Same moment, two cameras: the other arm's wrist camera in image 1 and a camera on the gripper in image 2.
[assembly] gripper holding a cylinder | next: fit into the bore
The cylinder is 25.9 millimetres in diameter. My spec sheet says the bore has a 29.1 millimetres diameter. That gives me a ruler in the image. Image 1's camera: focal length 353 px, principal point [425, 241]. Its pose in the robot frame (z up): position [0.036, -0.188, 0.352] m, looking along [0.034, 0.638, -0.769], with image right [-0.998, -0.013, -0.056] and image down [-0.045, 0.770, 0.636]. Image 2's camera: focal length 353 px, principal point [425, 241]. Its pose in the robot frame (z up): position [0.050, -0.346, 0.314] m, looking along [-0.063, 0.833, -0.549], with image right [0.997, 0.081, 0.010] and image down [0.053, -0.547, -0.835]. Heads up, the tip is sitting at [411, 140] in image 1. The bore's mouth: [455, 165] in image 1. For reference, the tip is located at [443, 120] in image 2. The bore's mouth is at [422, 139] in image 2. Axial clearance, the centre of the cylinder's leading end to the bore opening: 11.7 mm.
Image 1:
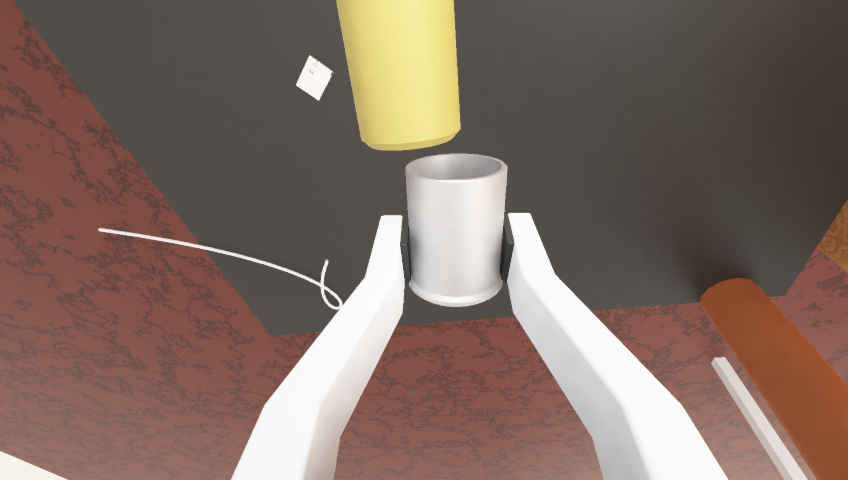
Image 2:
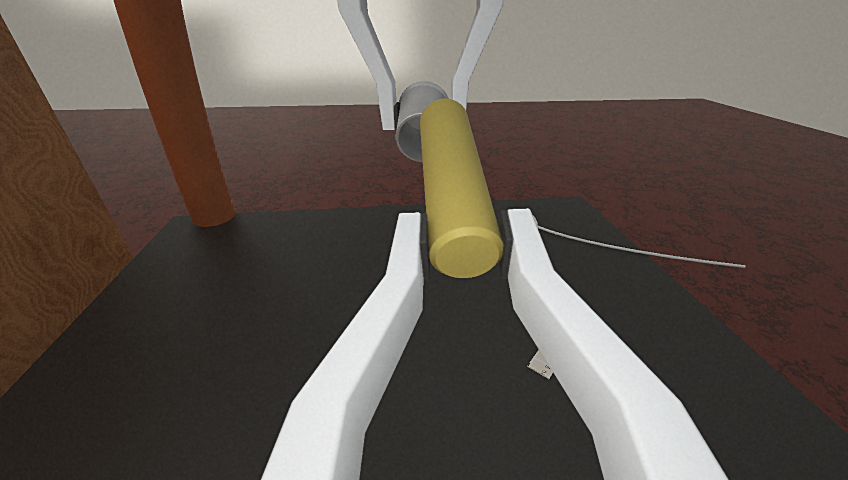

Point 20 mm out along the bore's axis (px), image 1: [456, 98]
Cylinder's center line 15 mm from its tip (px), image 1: [404, 78]
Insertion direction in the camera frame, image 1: [0.03, 0.89, 0.46]
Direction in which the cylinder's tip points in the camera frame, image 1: [0.10, 0.89, 0.45]
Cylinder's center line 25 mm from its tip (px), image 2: [447, 144]
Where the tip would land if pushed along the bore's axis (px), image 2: [443, 110]
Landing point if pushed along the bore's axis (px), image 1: [413, 183]
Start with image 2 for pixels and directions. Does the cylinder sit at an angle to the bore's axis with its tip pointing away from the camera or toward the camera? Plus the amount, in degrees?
0°
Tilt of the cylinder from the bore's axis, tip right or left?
Left
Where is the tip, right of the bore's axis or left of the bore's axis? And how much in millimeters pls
Right, 12 mm
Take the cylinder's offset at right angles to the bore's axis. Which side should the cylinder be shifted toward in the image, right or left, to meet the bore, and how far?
Left, 12 mm
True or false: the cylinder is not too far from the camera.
True
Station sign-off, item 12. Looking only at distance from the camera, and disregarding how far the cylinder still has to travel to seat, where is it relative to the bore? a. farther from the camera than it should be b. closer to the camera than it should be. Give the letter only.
b
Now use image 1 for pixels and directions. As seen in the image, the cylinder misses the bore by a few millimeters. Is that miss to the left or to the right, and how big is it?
To the left, 13 mm
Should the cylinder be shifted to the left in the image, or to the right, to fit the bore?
It should be shifted to the right.
